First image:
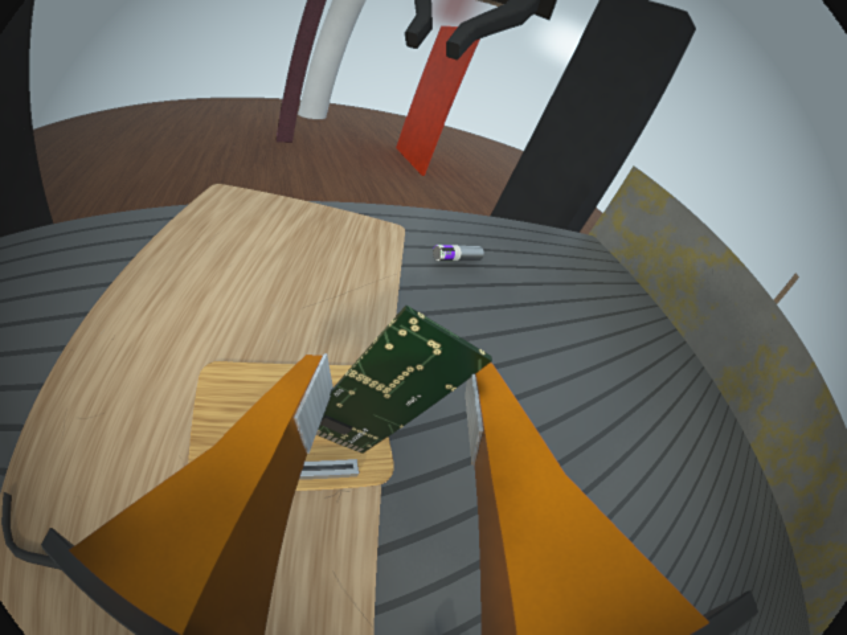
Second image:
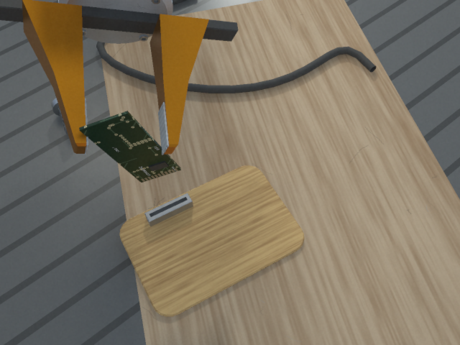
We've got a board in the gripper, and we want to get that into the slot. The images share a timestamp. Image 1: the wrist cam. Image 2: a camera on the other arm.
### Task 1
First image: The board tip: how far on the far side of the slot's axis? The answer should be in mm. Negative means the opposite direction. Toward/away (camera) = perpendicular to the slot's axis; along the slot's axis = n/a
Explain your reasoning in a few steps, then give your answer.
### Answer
The first image: tip at (332,440), slot at (326,467)
The second image: tip at (160,175), slot at (168,206)
Let g be the gap along the axis, d the offset away from the first image's camera, and s the offset to the right in the first image
s ≈ 0.0 mm
In the first image it looks 10.1 mm out along the axis: 0.27 g + 0.96 d = 10.1
In the second image it looks 18.1 mm out along the axis: 0.5 g - 0.86 d + 0.08 s = 18.1
Solving: g = 36.6 mm, d = 0.2 mm
=> +0.2
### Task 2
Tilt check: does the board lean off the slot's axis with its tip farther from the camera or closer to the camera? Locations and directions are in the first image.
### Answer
Closer
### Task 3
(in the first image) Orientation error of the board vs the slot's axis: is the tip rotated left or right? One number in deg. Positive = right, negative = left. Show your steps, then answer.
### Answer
Tip at (332,440)
50 mm back along its center line: (416,367)
If it were straight, that would be at (353,359)
The difference has a component of 65.1 px right
At about 4.4 px/mm, that's 65.1 / 4.4 = 14.8 mm
Its back end leans asin(14.8 / 50) = 17° that way, so its tip points left
=> -17
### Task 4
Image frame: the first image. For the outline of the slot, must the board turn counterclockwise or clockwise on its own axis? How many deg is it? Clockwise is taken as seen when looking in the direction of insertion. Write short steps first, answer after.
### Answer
Across its tip, its midline runs from (300,426) to (362,452)
Matched to the slot, that would run from (299,436) to (362,442)
So it's rolled about 19° clockwise
=> 19° counterclockwise
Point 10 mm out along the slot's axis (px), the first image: (327,461)
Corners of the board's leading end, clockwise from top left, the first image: (301,424), (363,450), (362,453), (300,428)
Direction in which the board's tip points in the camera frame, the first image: [-0.59, 0.61, 0.52]
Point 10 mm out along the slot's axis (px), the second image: (166,198)
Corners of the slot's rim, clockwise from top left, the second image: (149,214), (185,196), (187,199), (150,217)
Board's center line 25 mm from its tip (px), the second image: (141,156)
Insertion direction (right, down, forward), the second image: [0.01, 0.54, 0.84]
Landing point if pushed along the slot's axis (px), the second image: (168,207)
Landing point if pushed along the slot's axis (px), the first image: (326,467)
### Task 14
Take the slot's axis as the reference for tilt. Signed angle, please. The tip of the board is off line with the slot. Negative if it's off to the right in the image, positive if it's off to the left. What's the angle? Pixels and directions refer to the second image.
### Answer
-18°
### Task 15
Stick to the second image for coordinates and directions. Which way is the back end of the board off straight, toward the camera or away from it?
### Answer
Toward the camera, by 4°.
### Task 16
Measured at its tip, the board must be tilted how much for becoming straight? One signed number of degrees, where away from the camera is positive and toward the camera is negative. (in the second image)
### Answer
-4°
